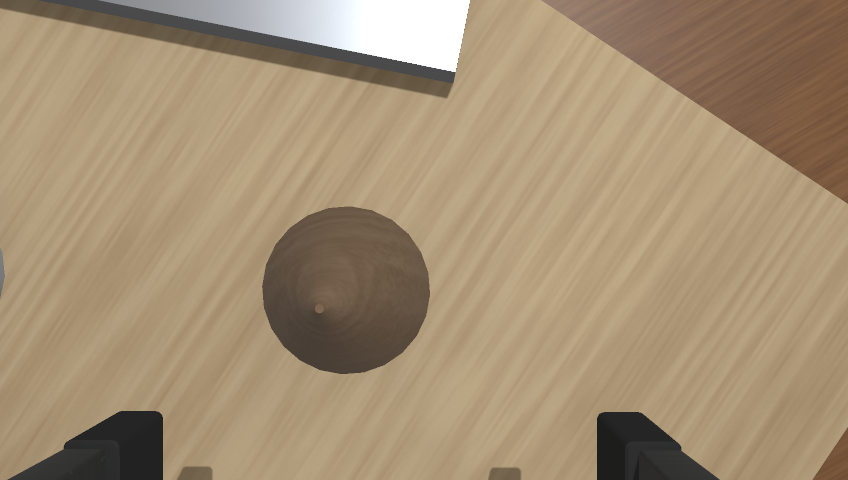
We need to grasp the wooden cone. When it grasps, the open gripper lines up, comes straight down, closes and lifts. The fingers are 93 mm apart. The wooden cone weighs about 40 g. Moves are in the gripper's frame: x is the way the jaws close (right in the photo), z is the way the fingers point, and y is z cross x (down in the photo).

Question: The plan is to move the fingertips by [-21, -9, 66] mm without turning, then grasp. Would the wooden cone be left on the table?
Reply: Yes.

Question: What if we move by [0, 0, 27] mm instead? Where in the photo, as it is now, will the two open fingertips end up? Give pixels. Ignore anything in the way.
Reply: [206, 429] and [568, 429]

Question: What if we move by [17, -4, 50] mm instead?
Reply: [293, 390] and [610, 391]

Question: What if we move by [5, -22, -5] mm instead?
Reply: [180, 371] and [628, 372]

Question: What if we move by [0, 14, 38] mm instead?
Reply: [220, 469] and [559, 470]
